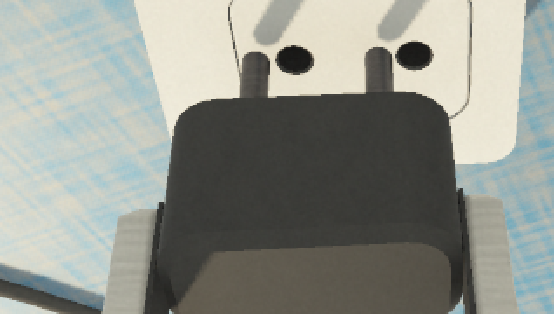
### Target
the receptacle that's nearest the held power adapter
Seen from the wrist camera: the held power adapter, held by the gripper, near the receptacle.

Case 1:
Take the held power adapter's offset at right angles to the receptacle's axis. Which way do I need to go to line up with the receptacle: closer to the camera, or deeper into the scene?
Deeper into the scene.

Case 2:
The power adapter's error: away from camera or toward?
Toward the camera.

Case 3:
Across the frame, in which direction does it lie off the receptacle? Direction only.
left

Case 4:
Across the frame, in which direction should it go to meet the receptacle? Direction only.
right

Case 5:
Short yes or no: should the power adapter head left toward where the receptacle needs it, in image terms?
No
